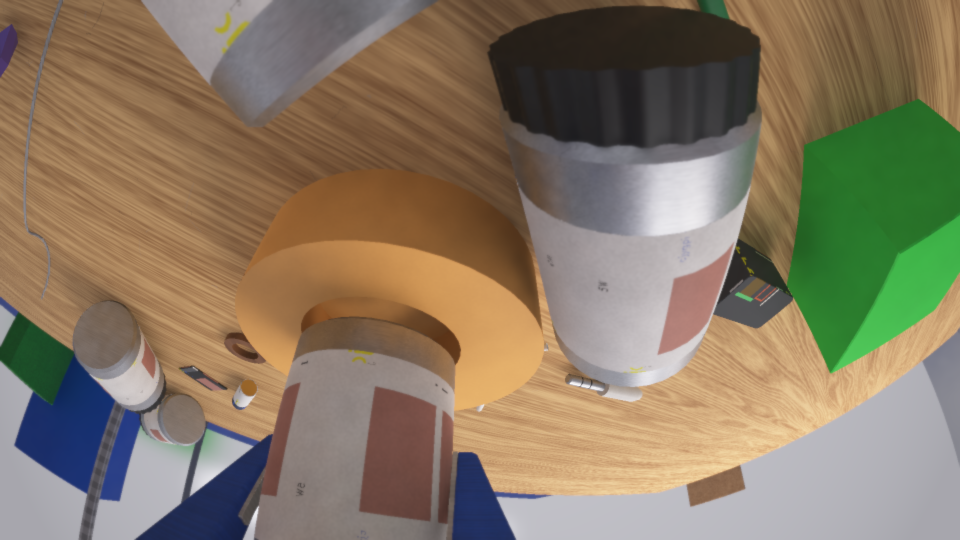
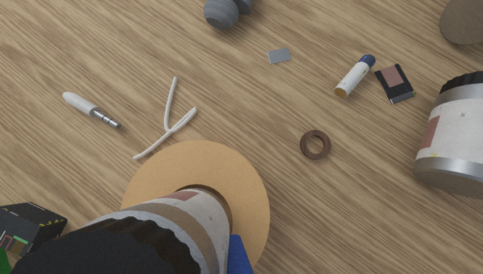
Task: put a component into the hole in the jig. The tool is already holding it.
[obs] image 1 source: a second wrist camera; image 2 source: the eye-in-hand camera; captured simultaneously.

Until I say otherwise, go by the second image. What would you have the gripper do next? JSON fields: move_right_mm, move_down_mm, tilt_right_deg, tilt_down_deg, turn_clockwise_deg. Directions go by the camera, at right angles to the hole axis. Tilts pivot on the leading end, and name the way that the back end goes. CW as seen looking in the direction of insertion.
{"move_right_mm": 0.0, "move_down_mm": -0.8, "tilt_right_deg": 0, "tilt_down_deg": 0, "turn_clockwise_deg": 0}
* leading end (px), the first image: [376, 359]
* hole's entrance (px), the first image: [379, 347]
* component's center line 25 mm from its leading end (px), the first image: [365, 428]
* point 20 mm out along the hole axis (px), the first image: [370, 399]
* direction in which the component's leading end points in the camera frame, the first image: [0.00, -0.74, 0.68]
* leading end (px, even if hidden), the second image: [193, 226]
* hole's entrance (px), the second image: [194, 223]
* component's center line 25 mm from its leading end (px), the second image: [182, 239]
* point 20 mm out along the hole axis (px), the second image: [187, 232]
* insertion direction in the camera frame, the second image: [0.00, 0.18, 0.98]
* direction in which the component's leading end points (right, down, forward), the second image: [0.00, 0.18, 0.98]
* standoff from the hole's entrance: 5 mm
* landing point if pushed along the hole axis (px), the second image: [194, 224]
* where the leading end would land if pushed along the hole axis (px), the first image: [378, 346]
